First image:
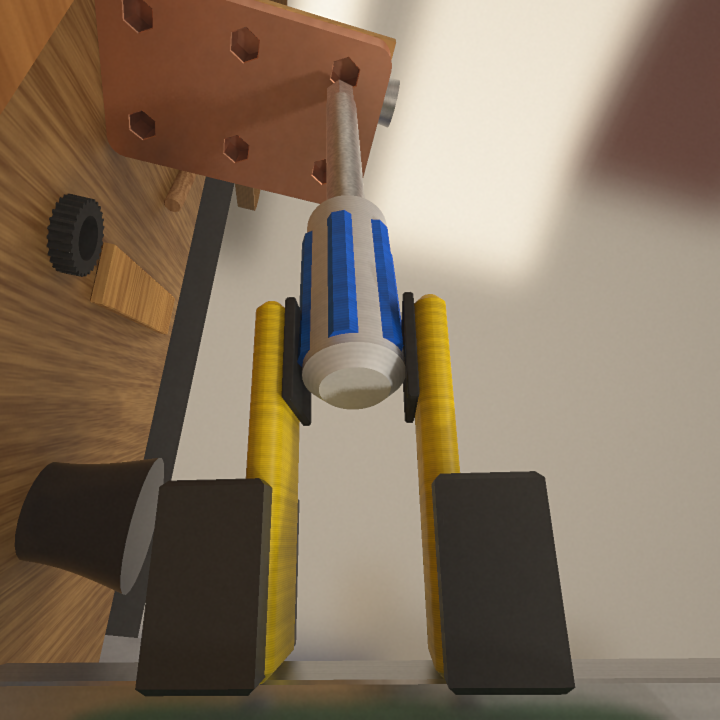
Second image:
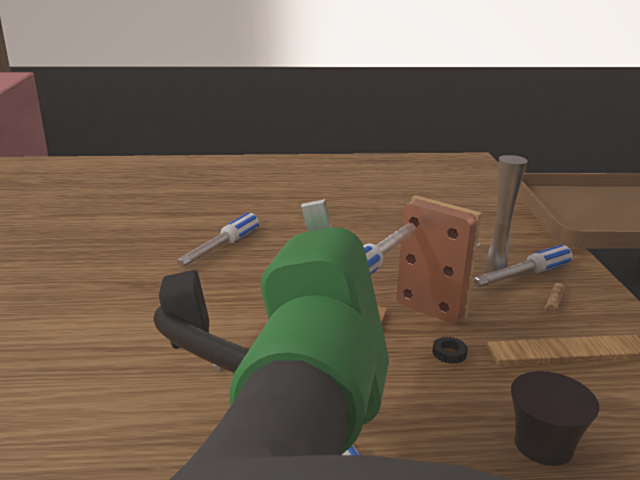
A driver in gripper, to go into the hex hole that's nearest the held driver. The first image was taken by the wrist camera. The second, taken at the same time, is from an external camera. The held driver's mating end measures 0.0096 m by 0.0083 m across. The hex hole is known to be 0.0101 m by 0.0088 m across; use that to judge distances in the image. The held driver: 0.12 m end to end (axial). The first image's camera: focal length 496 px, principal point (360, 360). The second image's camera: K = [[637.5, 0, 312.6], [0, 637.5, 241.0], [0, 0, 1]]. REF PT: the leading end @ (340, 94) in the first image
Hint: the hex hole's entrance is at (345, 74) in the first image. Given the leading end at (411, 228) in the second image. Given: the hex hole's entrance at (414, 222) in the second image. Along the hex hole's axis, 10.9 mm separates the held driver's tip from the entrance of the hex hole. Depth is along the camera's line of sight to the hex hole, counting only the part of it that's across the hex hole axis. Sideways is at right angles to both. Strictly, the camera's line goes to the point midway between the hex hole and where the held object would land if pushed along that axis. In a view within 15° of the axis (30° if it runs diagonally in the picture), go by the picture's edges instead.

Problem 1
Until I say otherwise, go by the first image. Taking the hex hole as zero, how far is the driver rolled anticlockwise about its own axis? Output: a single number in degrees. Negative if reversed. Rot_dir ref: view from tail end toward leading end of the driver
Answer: 18

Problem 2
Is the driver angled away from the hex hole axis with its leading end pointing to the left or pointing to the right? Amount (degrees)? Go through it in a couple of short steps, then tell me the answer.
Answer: Leading end at (340, 94)
50 mm back along its center line: (344, 176)
If it were straight, that would be at (332, 150)
The difference has a component of 11.0 px to the right
At about 3.84 px/mm, that's 11.0 / 3.84 = 2.9 mm
Its tail end leans asin(2.9 / 50) = 3° that way, so its leading end points to the left
Answer: Left, 3°

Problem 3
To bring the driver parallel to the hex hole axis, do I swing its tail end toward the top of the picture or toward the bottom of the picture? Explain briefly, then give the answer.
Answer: Leading end at (340, 94)
50 mm back along its center line: (344, 176)
If it were straight, that would be at (332, 150)
The difference has a component of 26.5 px toward the bottom of the picture
At about 3.85 px/mm, that's 26.5 / 3.85 = 6.9 mm
Its tail end leans asin(6.9 / 50) = 8° that way, so its leading end points toward the top of the picture
Answer: Up

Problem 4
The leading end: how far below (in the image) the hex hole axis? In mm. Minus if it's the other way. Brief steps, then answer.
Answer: Leading end at (340, 94), hex hole at (345, 74)
Gap along the axis ≈ 10.9 mm
Pushed straight in, it lands at (341, 85)
Its miss has a component of 10.9 px toward the bottom of the picture
Scale that way ≈ 3.26 px/mm
Offset = 10.9 / 3.26 = 3.3 mm
Answer: 3.3

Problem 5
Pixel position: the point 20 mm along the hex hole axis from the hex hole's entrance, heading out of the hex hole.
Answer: (342, 91)

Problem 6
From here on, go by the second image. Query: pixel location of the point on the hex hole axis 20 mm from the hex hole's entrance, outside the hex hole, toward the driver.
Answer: (401, 230)

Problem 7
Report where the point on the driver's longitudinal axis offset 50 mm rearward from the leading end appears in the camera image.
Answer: (385, 246)

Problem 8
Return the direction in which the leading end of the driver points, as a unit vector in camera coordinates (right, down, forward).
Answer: [0.51, -0.29, 0.81]

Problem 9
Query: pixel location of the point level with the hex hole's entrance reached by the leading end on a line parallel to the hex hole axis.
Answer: (417, 223)

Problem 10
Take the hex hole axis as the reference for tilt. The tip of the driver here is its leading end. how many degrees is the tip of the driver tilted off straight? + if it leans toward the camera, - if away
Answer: -9°

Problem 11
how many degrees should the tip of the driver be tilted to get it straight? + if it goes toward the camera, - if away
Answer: +9°
